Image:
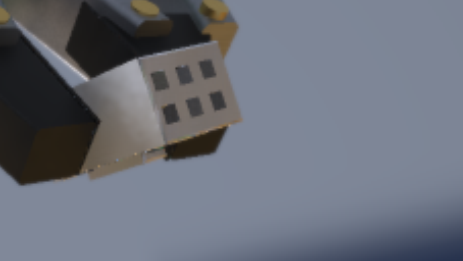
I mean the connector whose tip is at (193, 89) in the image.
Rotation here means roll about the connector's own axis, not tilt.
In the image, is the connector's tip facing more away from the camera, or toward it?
Toward
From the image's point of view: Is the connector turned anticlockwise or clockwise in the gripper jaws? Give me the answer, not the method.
Anticlockwise
